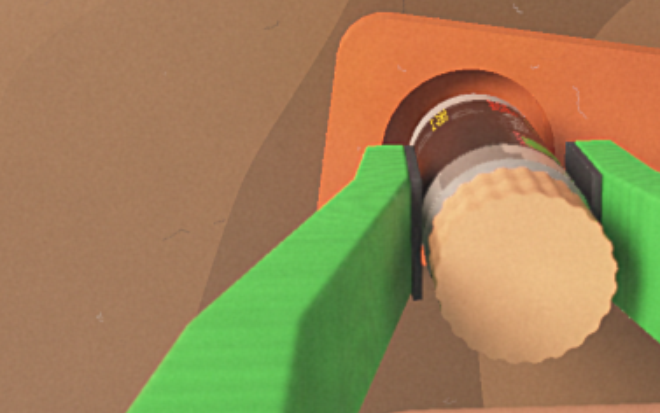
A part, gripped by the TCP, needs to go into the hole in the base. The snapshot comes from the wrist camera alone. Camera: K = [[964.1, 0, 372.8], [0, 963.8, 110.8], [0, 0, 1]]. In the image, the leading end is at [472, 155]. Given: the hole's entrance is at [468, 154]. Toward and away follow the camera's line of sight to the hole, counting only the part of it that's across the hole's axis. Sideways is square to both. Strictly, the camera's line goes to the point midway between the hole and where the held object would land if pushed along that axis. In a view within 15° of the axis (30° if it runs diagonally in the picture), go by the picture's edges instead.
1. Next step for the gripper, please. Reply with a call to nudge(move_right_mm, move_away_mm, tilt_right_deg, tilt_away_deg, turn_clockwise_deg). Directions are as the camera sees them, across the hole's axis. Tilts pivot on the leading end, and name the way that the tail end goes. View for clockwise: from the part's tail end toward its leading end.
nudge(-0.7, 1.8, 0, 0, 0)

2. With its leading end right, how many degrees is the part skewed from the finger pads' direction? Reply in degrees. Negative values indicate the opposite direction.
0

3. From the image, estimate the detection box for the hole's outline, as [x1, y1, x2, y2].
[381, 69, 554, 236]

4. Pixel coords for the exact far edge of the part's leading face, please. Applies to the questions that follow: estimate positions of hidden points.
[493, 202]

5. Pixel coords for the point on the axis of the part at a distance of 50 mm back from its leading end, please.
[512, 249]

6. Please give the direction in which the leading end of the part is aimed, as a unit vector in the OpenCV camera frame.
[-0.01, -0.22, 0.98]

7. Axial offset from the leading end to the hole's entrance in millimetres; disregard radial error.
7.7 mm

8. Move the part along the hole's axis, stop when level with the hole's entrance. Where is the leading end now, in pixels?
[468, 145]
